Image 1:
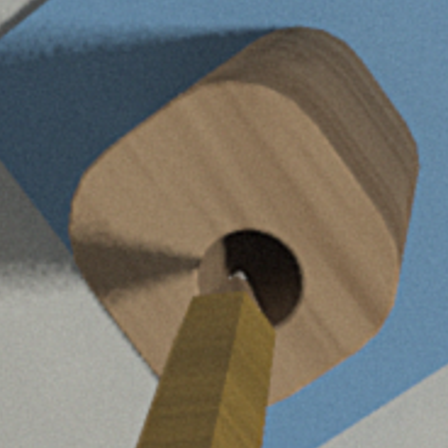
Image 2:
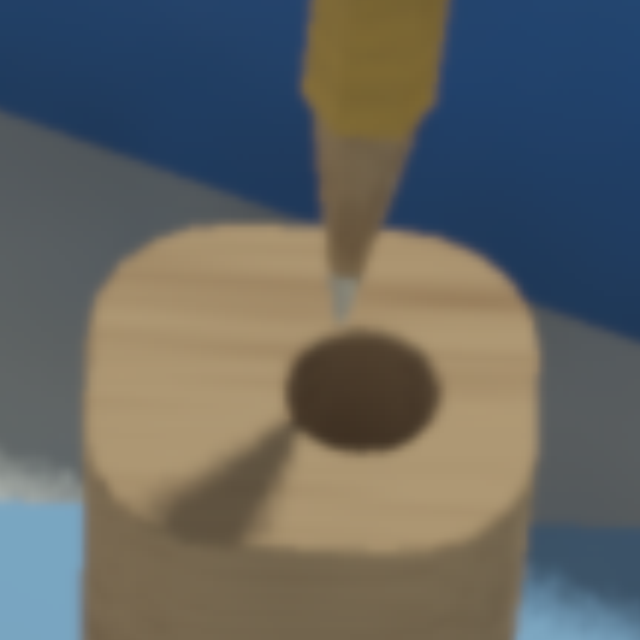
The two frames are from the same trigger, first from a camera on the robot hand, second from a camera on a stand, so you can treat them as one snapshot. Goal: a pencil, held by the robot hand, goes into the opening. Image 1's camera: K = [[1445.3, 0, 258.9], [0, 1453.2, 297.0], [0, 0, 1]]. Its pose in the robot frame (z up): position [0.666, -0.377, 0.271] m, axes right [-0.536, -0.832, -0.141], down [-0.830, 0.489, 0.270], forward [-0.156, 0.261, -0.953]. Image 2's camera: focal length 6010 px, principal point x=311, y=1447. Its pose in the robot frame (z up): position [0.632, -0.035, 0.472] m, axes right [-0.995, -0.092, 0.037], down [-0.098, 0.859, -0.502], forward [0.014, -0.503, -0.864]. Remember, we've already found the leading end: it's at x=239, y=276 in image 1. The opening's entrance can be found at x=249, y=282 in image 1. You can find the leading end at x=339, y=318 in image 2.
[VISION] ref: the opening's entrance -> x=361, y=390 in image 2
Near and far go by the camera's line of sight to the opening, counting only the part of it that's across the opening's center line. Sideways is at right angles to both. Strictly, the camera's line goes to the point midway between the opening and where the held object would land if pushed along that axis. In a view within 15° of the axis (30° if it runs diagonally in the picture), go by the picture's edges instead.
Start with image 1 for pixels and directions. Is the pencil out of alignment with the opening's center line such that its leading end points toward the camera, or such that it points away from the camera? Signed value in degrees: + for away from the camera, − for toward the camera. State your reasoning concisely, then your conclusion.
If it were straight, the pencil would be seen about 17° from end-on
It's seen about 15° from end-on
Its rear end leans 17 - 15 = 2° toward the camera, so its leading end points away from the camera
Answer: 2
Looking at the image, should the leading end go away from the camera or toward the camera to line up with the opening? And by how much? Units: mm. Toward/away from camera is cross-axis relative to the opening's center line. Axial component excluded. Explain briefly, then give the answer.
Image 1: leading end at x=239, y=276, opening at x=249, y=282
Image 2: leading end at x=339, y=318, opening at x=361, y=390
Let g be the gap along the axis, d the offset away from image 1's camera, and s the offset to the right in image 1
s ≈ -1.2 mm
In image 1 it looks 0.0 mm out along the axis: 0.3 g + 0.95 d + 0.01 s = 0.0
In image 2 it looks 5.2 mm out along the axis: 0.65 g - 0.69 d + 0.33 s = 5.2
Solving: g = 6.5 mm, d = -2.0 mm
Answer: 2.0 mm away
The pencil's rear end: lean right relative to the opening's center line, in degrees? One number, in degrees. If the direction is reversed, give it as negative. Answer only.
4
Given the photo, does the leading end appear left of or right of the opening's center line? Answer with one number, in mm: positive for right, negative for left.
-1.2
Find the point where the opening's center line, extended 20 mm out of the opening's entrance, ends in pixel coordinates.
x=219, y=335
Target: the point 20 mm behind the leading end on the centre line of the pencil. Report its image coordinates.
x=226, y=330
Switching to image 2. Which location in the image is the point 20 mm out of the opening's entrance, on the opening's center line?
x=373, y=212
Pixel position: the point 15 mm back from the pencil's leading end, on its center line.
x=358, y=171
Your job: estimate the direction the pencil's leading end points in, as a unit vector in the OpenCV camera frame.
[-0.09, 0.57, 0.82]
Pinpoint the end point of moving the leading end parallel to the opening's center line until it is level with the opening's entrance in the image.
x=336, y=376
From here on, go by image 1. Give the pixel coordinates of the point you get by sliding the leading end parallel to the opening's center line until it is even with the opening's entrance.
x=248, y=261
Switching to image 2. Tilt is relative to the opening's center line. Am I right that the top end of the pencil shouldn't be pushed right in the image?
Yes
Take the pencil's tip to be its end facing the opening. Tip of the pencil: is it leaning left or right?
Left.
